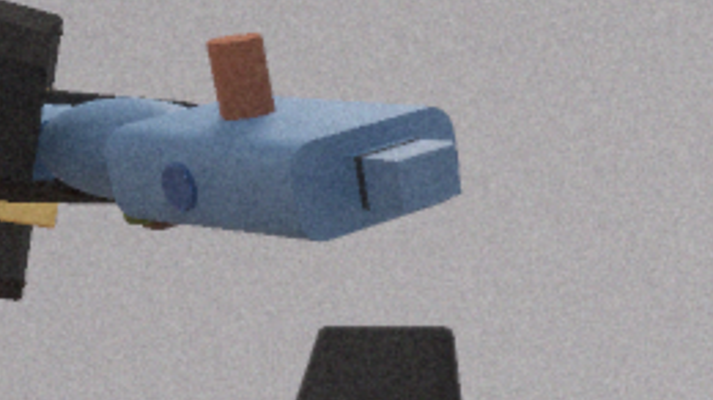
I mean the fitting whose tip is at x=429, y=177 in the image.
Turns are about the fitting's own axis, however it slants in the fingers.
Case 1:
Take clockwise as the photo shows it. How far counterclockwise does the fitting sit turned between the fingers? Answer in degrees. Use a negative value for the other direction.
23
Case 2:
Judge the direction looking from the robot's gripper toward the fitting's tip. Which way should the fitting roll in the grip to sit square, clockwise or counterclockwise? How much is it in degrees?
23° counterclockwise
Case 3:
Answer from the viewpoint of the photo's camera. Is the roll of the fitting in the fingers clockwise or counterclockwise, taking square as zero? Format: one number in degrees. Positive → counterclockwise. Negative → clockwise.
23
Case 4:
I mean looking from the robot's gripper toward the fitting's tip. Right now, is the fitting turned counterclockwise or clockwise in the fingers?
Clockwise
